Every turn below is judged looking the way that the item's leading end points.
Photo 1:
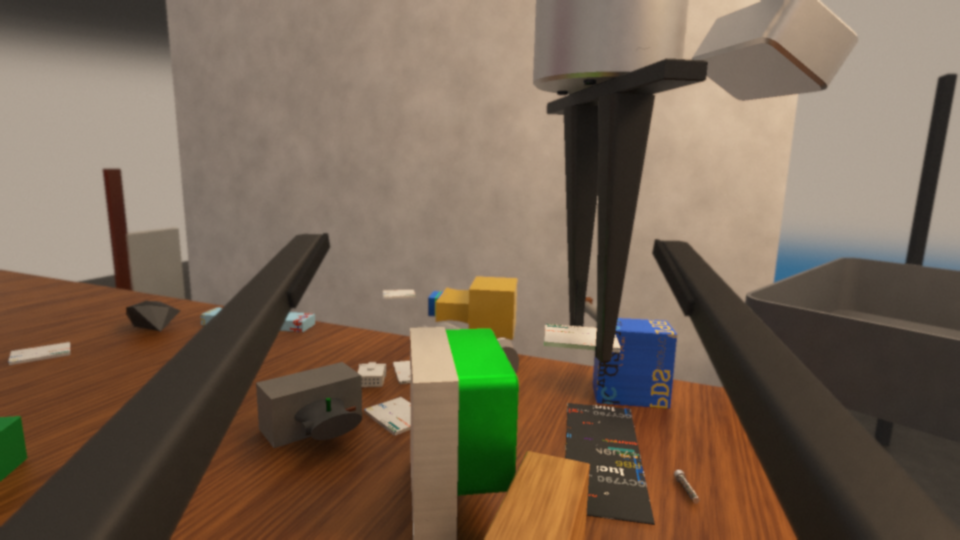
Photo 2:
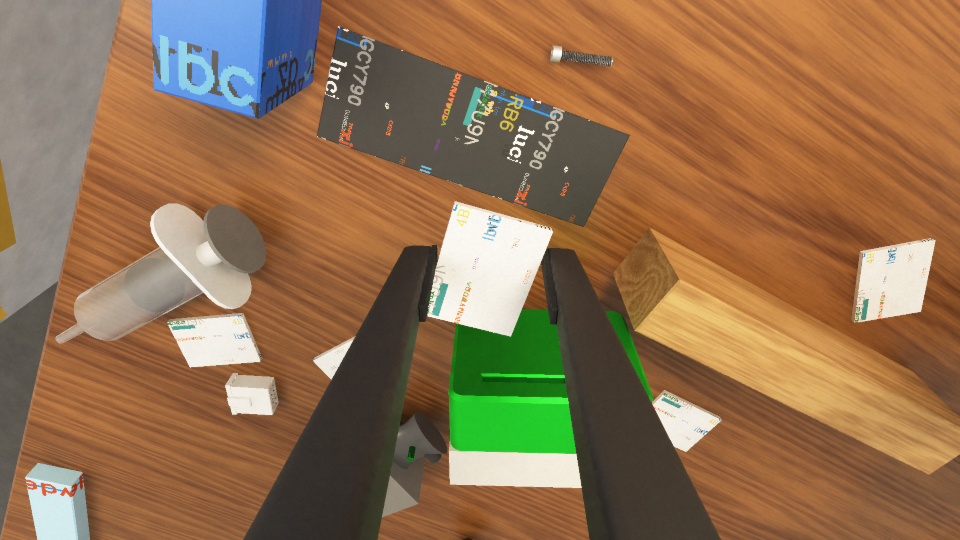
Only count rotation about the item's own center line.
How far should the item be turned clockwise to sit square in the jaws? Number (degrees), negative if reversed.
1
